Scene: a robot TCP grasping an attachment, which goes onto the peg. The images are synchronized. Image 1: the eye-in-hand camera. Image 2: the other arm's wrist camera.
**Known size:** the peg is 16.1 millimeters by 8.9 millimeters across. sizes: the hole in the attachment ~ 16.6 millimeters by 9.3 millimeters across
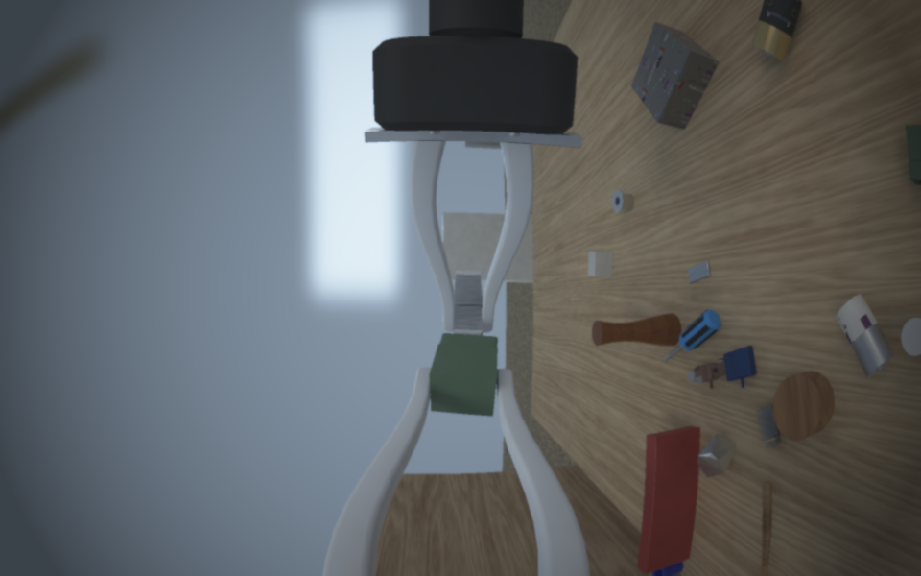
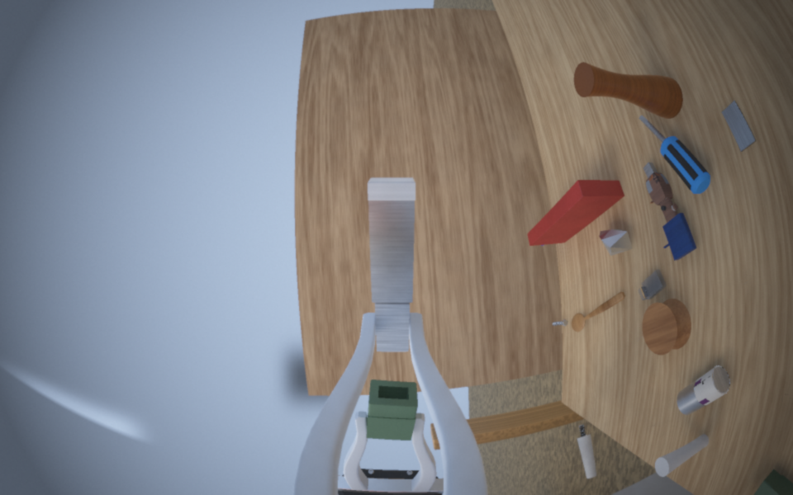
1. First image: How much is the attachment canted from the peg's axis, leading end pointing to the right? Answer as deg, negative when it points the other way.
5
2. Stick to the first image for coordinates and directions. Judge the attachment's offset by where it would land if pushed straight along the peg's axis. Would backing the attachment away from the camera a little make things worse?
No
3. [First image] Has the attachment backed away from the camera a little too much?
No
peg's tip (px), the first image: [468, 338]
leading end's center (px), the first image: [469, 351]
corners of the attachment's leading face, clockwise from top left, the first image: [442, 332], [498, 336], [495, 368], [442, 364]
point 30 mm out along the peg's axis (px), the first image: [468, 371]
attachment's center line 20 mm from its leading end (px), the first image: [465, 376]
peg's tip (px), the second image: [392, 347]
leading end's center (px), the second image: [393, 392]
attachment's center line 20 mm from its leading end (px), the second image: [390, 414]
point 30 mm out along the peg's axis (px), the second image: [393, 386]
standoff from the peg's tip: 25.5 mm
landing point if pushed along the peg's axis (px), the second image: [393, 359]
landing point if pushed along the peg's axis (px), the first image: [469, 324]
